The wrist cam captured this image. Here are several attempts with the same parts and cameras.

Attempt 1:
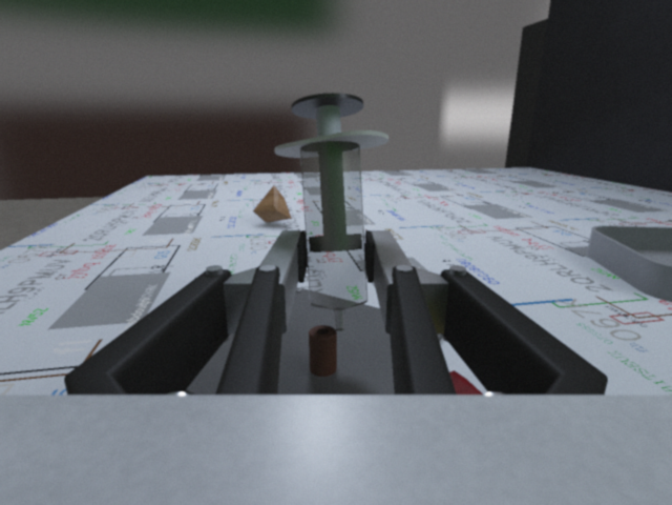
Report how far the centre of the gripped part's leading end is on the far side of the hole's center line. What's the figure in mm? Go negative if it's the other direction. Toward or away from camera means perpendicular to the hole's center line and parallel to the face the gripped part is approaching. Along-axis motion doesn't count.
-1
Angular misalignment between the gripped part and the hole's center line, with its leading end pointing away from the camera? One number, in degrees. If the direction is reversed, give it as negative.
-15
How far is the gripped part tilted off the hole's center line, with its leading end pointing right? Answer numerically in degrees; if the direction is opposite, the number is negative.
3

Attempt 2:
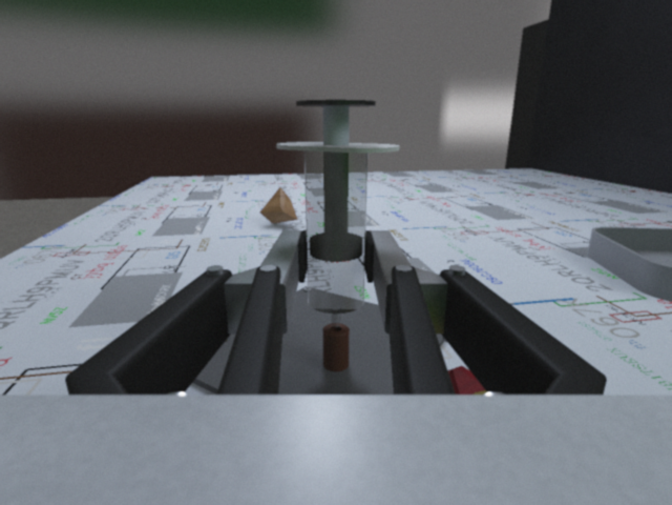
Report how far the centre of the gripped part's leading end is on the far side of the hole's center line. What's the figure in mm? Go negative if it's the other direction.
0
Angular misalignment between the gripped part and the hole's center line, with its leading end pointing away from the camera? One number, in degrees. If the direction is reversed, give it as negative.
0
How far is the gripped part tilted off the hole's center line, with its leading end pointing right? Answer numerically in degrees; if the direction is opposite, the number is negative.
0

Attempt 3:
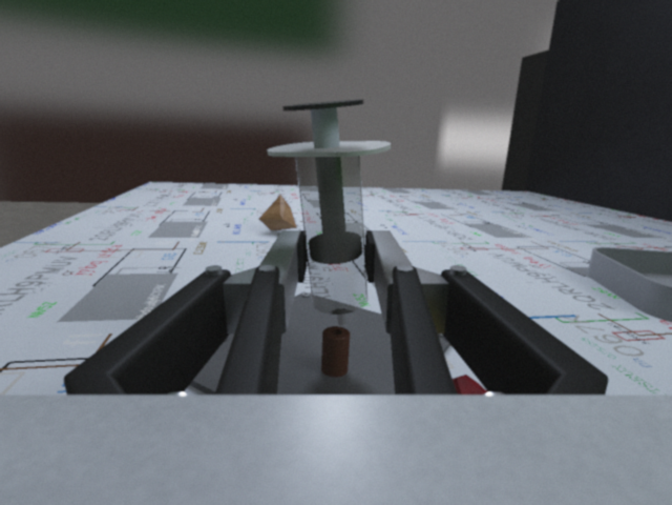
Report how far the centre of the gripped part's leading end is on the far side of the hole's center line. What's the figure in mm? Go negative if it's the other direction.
8
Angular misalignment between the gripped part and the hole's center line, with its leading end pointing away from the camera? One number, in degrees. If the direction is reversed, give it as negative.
6
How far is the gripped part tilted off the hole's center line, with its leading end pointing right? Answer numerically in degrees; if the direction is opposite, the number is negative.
7
